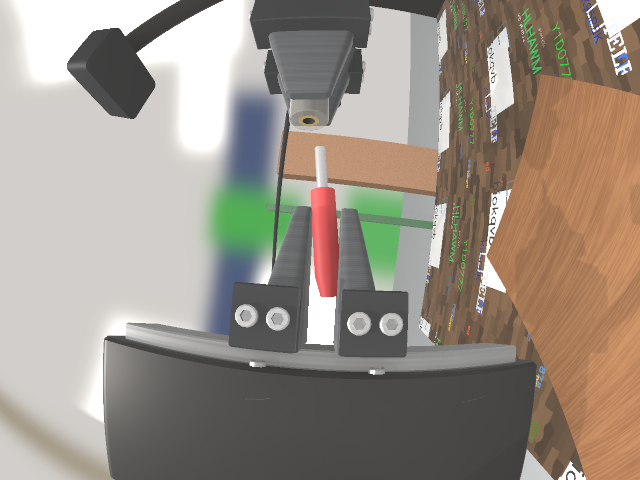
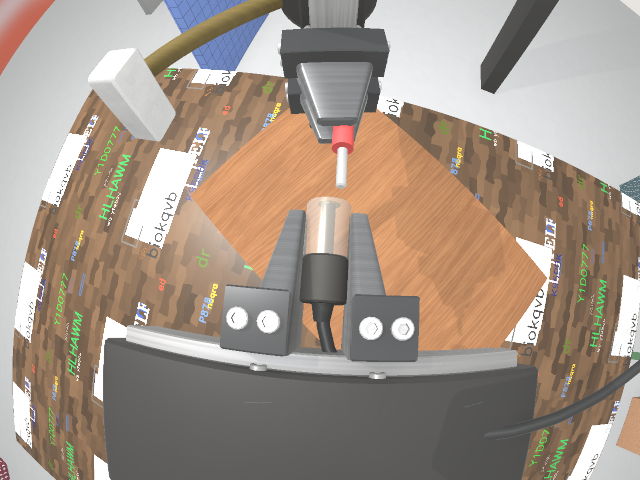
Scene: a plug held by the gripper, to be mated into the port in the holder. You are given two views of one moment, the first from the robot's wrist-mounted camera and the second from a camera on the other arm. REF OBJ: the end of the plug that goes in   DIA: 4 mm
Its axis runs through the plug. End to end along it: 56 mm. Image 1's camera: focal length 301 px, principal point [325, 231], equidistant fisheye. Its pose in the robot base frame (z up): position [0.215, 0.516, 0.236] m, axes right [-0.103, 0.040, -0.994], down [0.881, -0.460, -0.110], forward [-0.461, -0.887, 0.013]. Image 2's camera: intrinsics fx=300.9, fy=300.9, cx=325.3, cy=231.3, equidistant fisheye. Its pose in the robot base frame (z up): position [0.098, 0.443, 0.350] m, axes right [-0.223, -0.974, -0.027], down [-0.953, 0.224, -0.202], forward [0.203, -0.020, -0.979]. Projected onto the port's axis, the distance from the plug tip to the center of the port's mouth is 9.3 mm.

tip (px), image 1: [319, 146]
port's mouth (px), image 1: [308, 121]
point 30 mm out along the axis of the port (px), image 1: [305, 194]
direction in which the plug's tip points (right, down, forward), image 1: [-0.06, -0.98, 0.19]
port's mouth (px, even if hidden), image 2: [329, 204]
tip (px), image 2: [340, 187]
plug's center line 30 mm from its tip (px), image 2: [343, 126]
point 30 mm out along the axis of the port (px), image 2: [333, 134]
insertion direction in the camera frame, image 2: [-0.06, 0.95, -0.29]
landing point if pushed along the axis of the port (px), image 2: [339, 210]
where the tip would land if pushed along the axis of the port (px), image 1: [320, 126]

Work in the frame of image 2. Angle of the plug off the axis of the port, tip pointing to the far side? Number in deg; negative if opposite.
-4

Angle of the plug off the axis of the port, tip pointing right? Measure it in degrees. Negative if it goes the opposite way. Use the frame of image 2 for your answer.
0

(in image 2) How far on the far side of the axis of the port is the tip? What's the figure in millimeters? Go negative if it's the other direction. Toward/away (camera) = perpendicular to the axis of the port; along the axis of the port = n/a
+4
